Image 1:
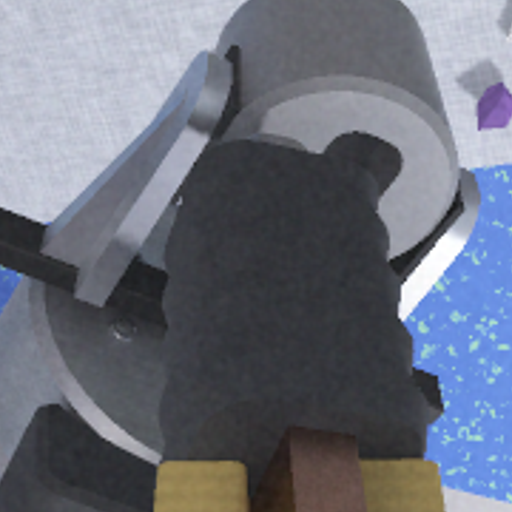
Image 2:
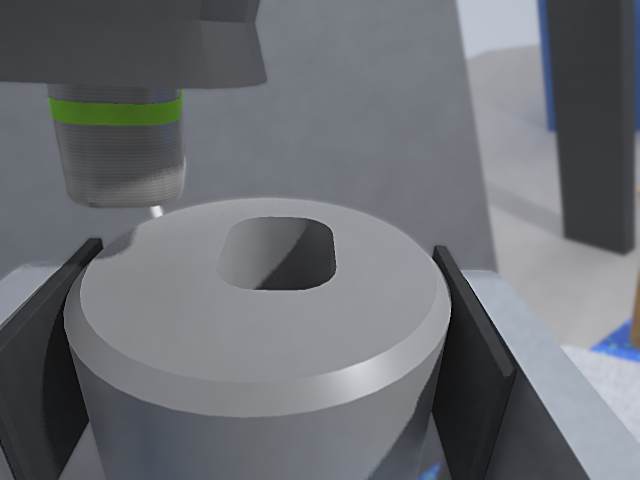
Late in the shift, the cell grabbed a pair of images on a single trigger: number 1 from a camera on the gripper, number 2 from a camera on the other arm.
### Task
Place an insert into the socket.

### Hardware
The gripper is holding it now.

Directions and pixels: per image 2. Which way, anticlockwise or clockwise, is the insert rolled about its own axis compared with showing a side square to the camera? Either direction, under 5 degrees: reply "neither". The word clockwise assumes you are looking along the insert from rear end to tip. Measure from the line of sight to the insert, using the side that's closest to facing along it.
clockwise
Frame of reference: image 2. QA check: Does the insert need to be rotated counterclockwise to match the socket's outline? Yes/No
No
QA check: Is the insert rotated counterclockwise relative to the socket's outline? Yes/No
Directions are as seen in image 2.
Yes
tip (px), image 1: (265, 173)
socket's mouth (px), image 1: (350, 177)
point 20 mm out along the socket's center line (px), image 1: (361, 259)
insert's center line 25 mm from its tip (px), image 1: (275, 287)
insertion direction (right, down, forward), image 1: [-0.01, -0.54, 0.84]
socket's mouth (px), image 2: (279, 248)
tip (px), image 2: (133, 181)
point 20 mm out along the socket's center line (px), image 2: (278, 81)
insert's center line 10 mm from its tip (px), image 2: (122, 91)
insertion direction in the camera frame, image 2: [-0.04, 0.89, 0.45]
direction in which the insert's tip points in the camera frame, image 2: [-0.07, 0.89, 0.44]
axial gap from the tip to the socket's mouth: 8.5 mm
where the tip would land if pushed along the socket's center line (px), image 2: (143, 246)
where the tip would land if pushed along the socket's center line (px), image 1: (264, 142)
